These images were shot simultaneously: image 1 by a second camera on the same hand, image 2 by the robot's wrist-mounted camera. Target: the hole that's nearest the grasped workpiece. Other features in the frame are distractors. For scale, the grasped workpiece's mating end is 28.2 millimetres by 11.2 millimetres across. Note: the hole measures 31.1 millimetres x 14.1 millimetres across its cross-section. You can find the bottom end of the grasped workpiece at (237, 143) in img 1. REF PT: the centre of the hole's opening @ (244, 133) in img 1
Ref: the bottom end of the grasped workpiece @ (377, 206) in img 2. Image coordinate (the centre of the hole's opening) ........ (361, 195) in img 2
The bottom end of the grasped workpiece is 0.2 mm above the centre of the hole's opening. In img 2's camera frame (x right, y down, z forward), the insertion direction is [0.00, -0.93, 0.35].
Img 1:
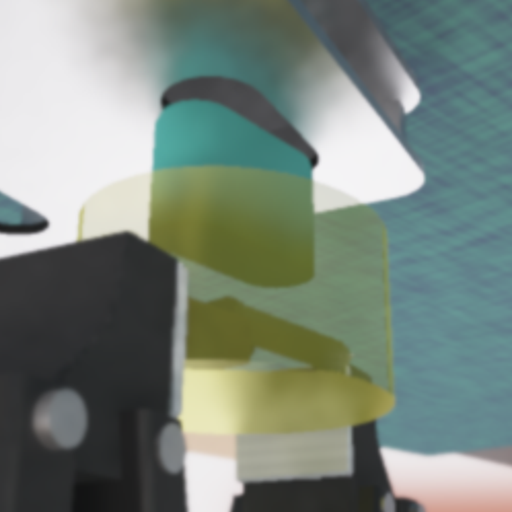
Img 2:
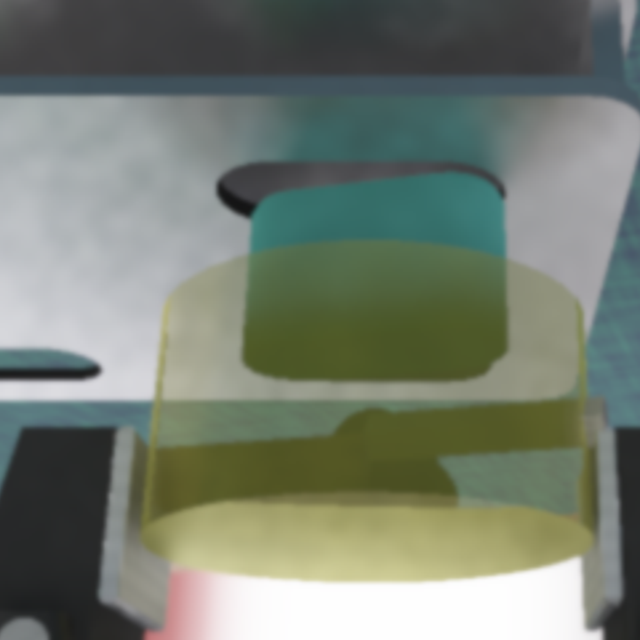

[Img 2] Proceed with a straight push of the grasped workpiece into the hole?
No. Roll the grasped workpiece 13° clockwise, as seen from its back end. Move the grasped workpiece 1.8 mm left and 1.9 mm to the near side. Then slide it straight in.
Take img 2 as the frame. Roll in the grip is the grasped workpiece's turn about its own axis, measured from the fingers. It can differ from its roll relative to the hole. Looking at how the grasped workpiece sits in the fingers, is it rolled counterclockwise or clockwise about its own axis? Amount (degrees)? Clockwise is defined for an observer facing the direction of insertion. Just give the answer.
13° counterclockwise
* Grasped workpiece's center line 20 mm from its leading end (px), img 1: (235, 274)
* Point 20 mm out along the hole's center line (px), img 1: (241, 267)
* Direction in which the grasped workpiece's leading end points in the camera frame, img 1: [0.00, -0.93, 0.36]
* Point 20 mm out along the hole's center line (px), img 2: (355, 369)
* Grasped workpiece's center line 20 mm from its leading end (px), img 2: (372, 377)
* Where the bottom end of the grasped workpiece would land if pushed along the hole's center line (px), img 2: (377, 204)
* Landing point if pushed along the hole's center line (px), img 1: (237, 142)
